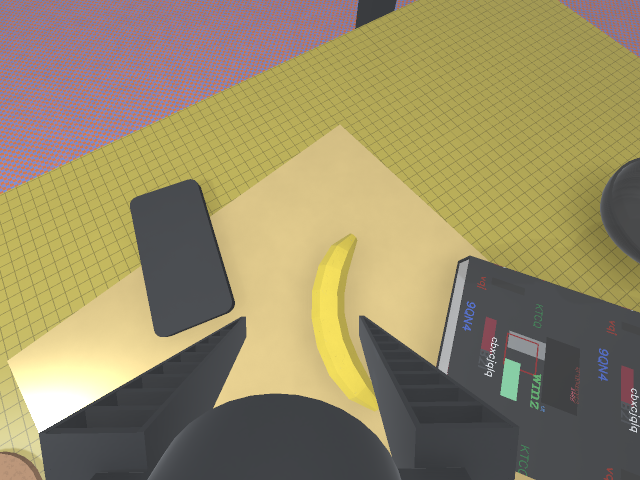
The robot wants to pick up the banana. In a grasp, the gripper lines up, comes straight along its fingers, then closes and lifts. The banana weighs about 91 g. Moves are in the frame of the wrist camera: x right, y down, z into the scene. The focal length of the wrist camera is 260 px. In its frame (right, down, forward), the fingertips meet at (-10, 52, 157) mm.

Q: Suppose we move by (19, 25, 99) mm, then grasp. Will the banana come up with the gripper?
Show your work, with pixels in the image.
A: Open fingertips: (294, 318) and (363, 317)
Their height above the table: 15 mm
Way in: clear.
The fingers overlap it by 18 mm from their tips.
Width at the pads: 33 mm
Once gripped, the pads press on it about 20° from head-on.
Weight: about 91 g
Center of mass: (337, 315)
The pads can hold that.
Answer: Yes
